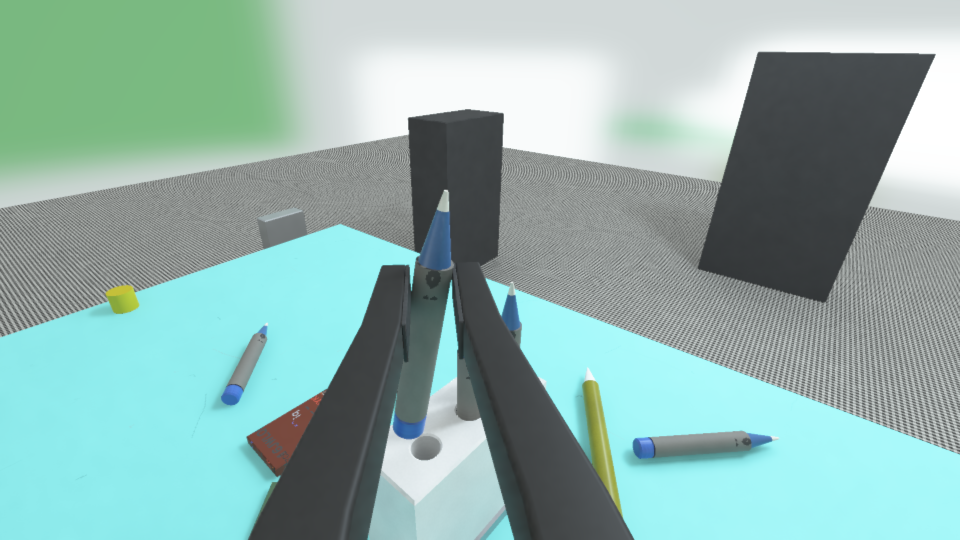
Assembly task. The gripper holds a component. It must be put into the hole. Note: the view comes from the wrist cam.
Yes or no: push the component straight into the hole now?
No. Swing the component's upper end 10° left, pivoting on its lower end. Shift the component 5.9 mm right and 9.3 mm farther from the camera. Then push it straight in.
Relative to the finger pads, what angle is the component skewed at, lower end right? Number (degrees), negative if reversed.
-10
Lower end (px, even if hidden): [408, 428]
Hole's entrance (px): [425, 446]
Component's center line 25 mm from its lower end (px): [417, 372]
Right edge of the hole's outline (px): [440, 444]
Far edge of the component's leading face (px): [407, 419]
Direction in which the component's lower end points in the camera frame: [-0.18, 0.88, 0.43]
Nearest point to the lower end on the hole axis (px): [423, 407]
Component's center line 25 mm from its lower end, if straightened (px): [403, 372]
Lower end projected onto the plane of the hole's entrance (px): [411, 469]
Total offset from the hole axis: 11.0 mm
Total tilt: 10°
